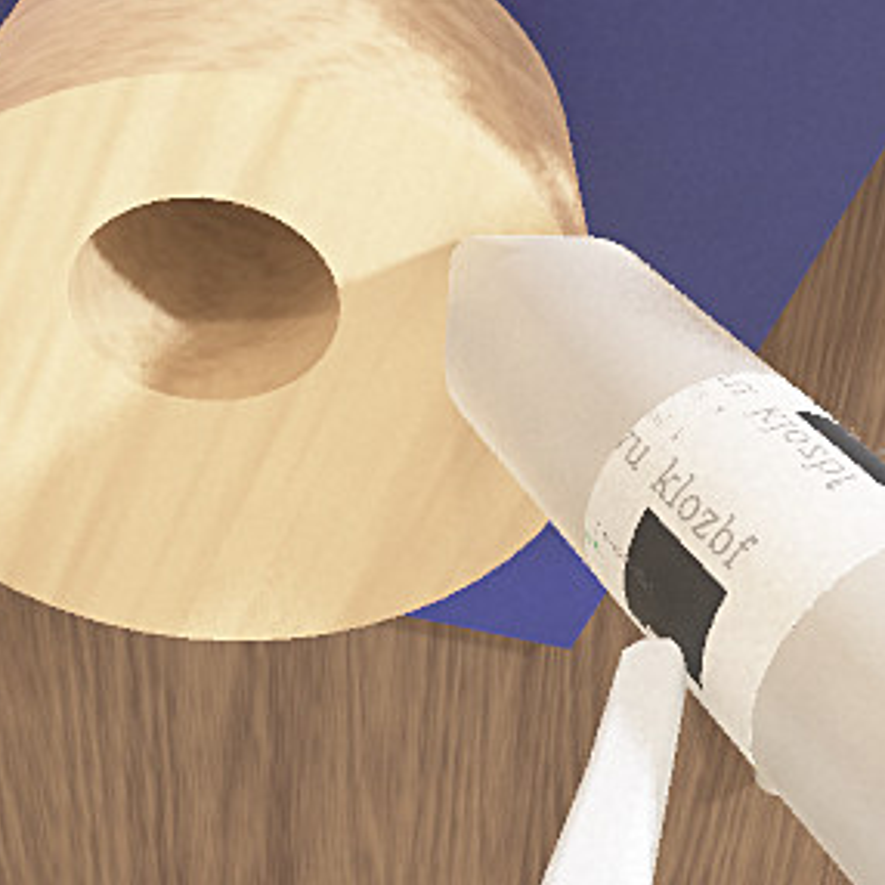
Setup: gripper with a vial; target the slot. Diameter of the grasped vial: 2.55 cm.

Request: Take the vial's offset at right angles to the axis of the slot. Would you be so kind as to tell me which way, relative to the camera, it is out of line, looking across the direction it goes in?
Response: Toward the camera
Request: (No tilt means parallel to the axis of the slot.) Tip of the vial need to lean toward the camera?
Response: Yes
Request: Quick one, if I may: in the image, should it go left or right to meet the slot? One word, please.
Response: left
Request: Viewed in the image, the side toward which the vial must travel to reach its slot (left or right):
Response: Left
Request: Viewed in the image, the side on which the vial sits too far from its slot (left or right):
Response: Right
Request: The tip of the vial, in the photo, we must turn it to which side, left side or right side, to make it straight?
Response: right
